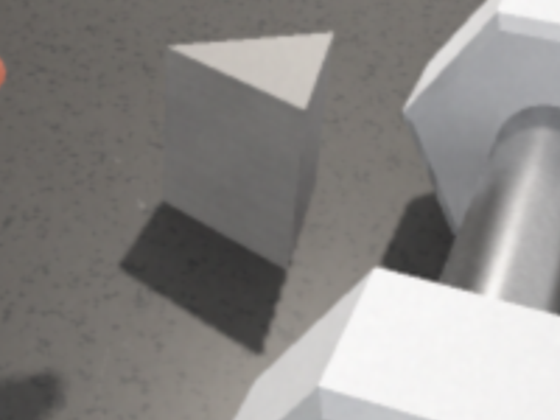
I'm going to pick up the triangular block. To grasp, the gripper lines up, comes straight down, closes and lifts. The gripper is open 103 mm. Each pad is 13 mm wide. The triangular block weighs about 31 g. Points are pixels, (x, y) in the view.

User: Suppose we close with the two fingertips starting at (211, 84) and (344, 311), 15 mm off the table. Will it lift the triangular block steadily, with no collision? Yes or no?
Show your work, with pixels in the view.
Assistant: Way in: clear.
The fingers overlap it by 30 mm from their tips.
Width at the pads: 35 mm
Once gripped, the pads press on it head-on.
Weight: about 31 g
Center of mass: (261, 142), 7 mm horizontally from the middle of where it's gripped
The pads can hold that.
Answer: Yes
